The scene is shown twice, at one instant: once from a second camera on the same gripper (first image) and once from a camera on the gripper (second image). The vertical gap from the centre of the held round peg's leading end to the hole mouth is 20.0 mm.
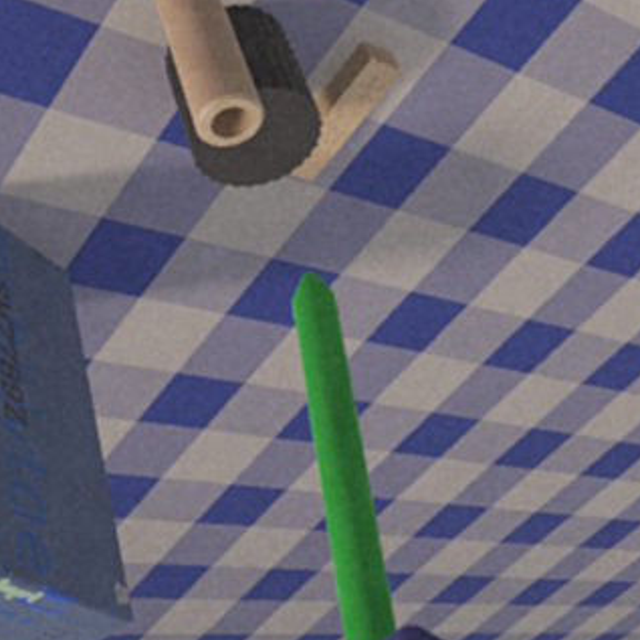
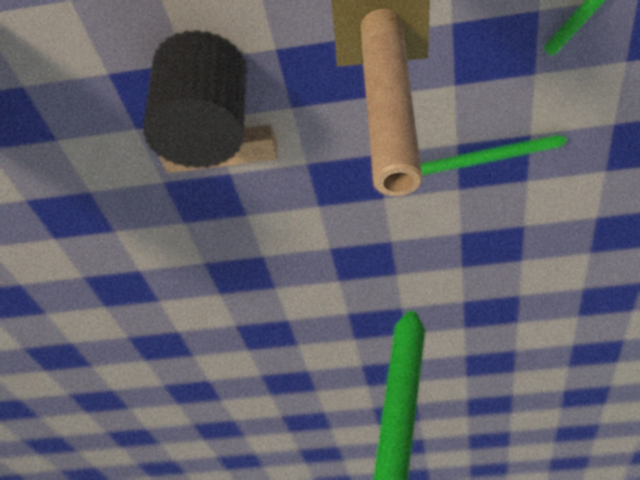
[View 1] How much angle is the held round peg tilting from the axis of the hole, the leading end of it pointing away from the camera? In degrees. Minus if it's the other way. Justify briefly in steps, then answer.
If it were straight, the held round peg would be seen about 53° from end-on
It's seen about 61° from end-on
Its rear end leans 61 - 53 = 8° away from the camera, so its leading end points towards the camera
Answer: -8
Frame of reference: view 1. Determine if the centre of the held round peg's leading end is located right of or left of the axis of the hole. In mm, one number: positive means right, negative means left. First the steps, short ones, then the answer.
Leading end at (310, 276), hole at (231, 122)
Gap along the axis ≈ 20.0 mm
Pushed straight in, it lands at (256, 131)
Its miss has a component of 21.0 px right
Scale that way ≈ 9.74 px/mm
Offset = 21.0 / 9.74 = 2.2 mm
Answer: +2.2
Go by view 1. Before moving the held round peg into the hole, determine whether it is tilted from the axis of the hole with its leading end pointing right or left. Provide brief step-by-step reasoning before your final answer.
Leading end at (310, 276)
30 mm back along its center line: (366, 610)
If it were straight, that would be at (421, 577)
The difference has a component of 63.0 px left
At about 13.14 px/mm, that's 63.0 / 13.14 = 4.8 mm
Its rear end leans asin(4.8 / 30) = 9° that way, so its leading end points right
Answer: Right
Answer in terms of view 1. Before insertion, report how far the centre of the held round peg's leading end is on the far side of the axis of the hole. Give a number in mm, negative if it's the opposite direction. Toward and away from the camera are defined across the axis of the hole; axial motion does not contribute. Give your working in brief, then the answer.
View 1: leading end at (310, 276), hole at (231, 122)
View 2: leading end at (412, 313), hole at (398, 182)
Let g be the gap along the axis, d the offset away from view 1's camera, and s the offset to the right in view 1
s ≈ 2.2 mm
In view 1 it looks 15.7 mm out along the axis: 0.7 g + 0.71 d - 0.01 s = 15.7
In view 2 it looks 0.0 mm across the axis (right is positive): -0.67 d + 0.74 s = 0.0
Solving: g = 20.0 mm, d = 2.4 mm
Answer: +2.4
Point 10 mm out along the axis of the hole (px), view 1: (255, 191)
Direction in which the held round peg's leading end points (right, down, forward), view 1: [-0.16, -0.81, 0.56]
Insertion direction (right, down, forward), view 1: [-0.29, -0.69, 0.66]
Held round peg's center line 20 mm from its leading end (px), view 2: (393, 458)
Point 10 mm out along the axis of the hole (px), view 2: (404, 238)
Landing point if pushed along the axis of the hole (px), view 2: (399, 196)
